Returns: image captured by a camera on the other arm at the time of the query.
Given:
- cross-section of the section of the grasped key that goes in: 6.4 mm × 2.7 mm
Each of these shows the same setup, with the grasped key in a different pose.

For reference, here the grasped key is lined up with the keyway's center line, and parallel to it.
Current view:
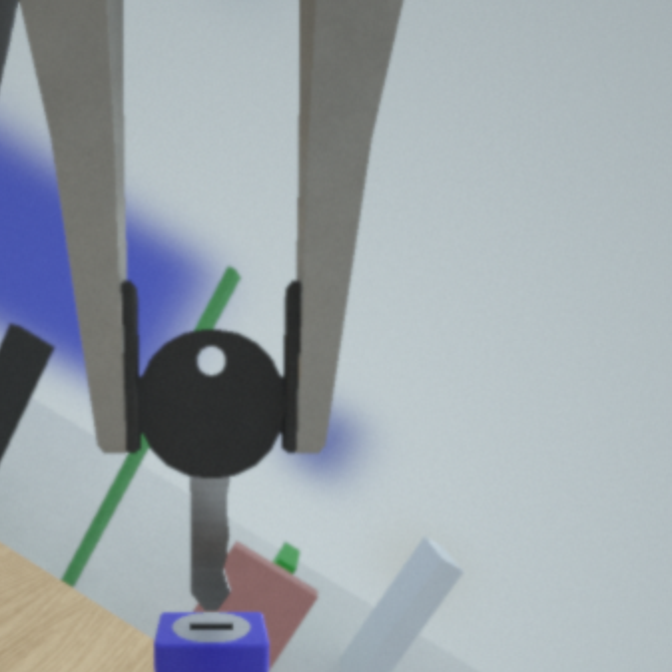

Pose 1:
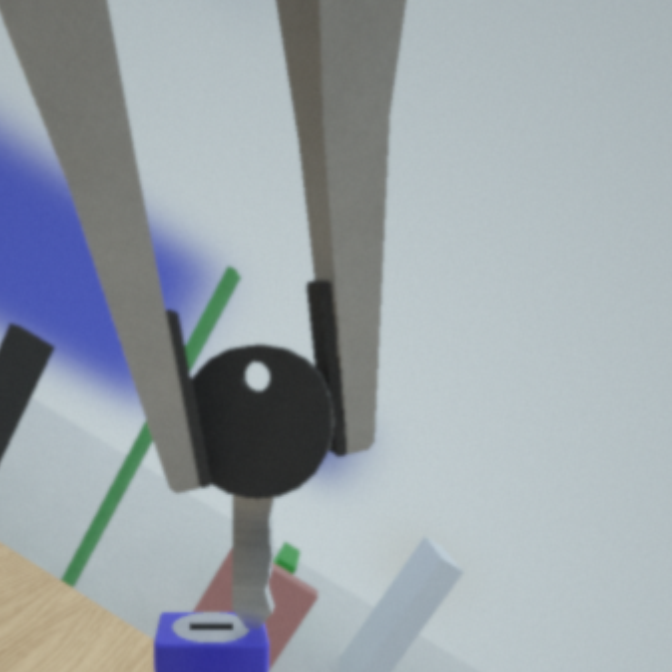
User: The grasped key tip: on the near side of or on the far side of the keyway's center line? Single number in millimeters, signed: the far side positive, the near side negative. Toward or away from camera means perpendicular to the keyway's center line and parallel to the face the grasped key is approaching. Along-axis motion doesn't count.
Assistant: -1.4

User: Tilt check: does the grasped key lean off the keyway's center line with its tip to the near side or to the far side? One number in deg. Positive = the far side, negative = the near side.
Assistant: 4

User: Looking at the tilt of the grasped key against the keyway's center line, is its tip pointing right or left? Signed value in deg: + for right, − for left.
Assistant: 0

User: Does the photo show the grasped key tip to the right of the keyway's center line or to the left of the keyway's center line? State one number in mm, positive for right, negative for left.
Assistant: 6.8

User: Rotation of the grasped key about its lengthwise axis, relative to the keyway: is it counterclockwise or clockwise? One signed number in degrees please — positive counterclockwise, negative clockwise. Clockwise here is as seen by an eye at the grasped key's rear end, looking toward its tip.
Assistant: -15
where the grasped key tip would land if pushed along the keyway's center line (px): x=253, y=630

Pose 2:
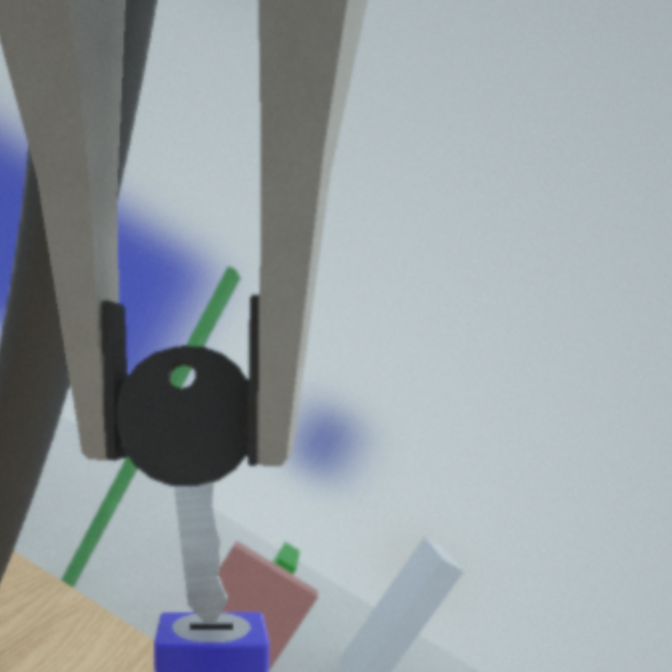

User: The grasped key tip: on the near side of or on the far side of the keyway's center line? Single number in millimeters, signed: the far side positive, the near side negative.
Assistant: -1.8

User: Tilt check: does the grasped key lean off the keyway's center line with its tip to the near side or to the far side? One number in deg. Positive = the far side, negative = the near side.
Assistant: -11

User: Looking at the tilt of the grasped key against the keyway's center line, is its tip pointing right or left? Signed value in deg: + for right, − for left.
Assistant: 7

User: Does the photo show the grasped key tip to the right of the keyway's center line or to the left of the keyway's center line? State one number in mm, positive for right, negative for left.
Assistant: -0.1

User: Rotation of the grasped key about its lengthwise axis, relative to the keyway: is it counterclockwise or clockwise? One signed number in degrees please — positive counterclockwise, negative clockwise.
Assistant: -2
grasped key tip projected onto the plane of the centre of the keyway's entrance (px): x=211, y=631

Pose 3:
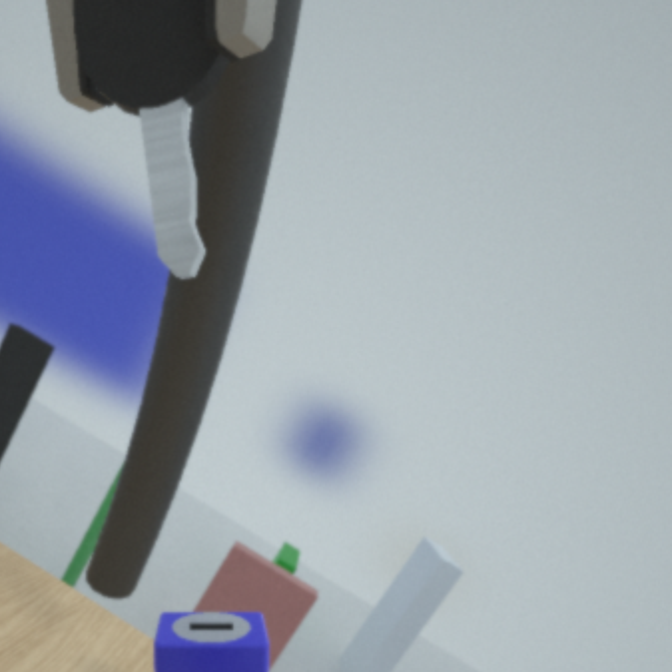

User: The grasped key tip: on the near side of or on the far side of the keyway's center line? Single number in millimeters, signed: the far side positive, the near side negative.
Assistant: 0.3

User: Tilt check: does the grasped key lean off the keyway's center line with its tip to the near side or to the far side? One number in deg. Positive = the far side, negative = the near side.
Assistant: 0

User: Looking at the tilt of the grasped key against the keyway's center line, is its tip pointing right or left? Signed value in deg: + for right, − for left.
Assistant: 7

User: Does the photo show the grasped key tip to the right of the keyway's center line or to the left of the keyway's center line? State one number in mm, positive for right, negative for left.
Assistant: -3.6

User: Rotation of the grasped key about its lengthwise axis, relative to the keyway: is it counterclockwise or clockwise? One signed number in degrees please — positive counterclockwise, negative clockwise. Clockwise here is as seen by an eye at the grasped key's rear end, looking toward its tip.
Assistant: -16
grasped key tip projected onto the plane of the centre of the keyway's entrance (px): x=188, y=626

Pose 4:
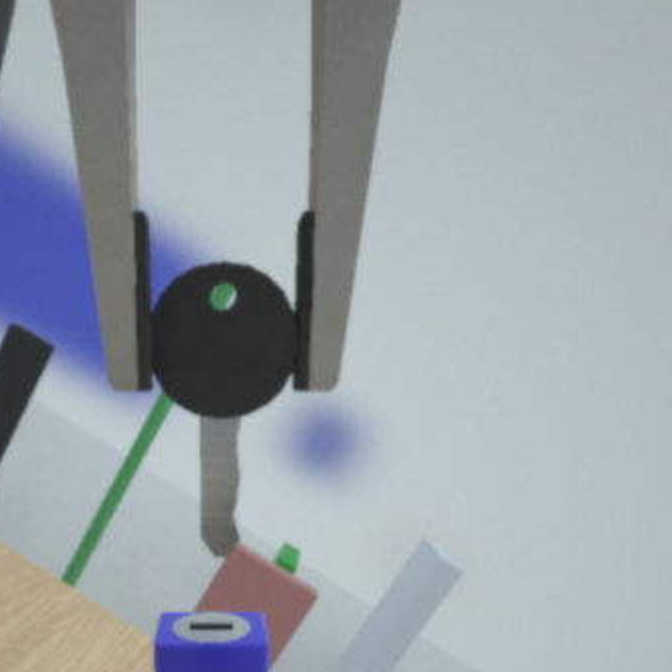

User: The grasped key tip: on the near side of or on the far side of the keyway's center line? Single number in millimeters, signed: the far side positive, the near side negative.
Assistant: 0.0

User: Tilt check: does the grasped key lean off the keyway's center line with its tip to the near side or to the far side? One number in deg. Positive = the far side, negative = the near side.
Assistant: 0

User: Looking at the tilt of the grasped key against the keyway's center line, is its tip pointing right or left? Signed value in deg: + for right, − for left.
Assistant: 0

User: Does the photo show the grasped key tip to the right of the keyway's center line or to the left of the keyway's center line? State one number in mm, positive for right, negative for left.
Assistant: 1.7

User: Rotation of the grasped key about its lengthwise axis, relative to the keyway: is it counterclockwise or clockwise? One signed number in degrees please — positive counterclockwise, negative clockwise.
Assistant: -9
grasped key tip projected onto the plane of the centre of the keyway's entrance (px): x=221, y=626

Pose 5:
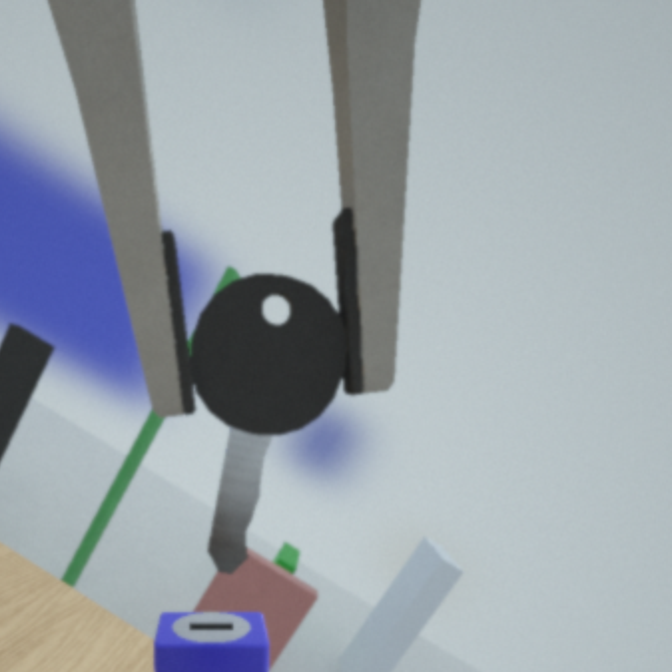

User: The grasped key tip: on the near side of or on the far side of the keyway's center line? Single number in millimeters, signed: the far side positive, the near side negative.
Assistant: -3.0

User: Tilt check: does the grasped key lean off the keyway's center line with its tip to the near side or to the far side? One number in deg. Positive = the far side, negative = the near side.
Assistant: 1

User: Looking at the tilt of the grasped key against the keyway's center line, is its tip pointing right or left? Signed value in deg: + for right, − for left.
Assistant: -10

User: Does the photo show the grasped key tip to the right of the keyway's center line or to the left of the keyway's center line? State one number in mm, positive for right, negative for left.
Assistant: 2.0

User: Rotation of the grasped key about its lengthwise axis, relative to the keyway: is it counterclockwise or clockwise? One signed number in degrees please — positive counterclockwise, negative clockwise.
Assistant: 0
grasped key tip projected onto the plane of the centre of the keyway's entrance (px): x=224, y=634

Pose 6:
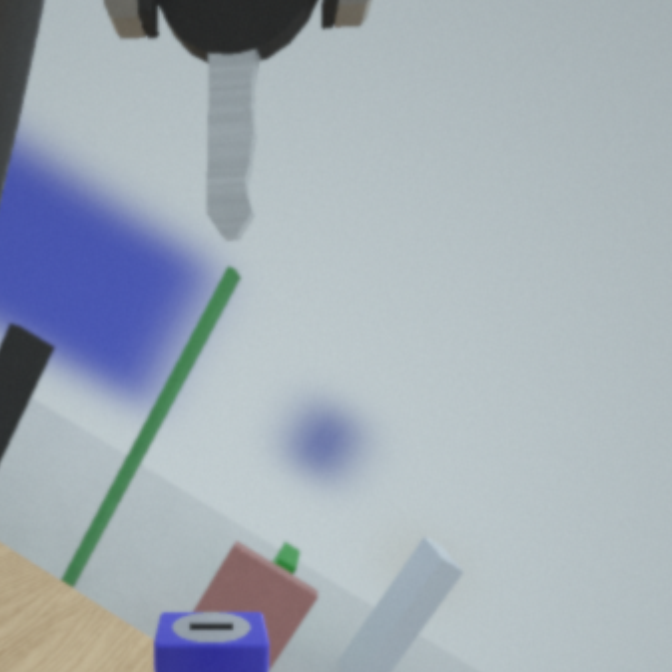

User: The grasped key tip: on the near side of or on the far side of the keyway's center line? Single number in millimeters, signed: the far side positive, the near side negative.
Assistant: -2.3

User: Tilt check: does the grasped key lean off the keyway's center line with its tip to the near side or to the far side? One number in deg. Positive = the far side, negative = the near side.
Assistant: 1

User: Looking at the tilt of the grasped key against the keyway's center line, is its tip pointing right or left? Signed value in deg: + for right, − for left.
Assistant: -1

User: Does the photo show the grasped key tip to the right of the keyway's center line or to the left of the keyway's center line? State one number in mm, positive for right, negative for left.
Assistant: 2.7

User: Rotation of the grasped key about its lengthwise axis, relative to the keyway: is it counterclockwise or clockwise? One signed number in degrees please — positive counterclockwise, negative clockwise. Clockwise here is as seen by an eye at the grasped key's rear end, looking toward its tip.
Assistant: -14
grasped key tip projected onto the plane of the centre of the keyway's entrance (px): x=228, y=632

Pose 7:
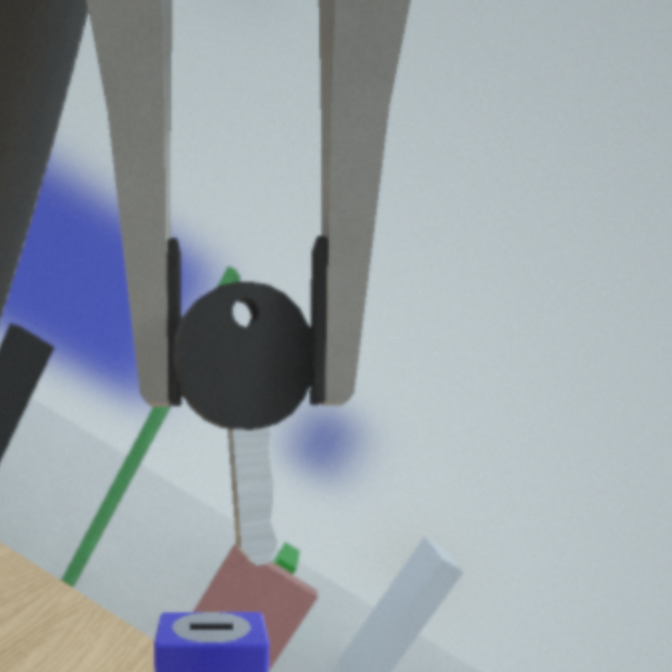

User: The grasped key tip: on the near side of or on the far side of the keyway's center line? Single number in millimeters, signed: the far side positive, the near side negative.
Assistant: 2.4

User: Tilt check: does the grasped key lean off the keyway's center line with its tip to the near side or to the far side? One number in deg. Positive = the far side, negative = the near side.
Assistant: -2

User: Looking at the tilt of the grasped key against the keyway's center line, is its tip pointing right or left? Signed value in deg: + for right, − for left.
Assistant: 5

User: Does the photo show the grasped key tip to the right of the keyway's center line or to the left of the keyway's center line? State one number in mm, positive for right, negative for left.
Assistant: 7.5

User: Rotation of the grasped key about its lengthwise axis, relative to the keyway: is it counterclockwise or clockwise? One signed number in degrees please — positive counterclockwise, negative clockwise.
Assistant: 18
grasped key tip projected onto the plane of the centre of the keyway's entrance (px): x=257, y=621
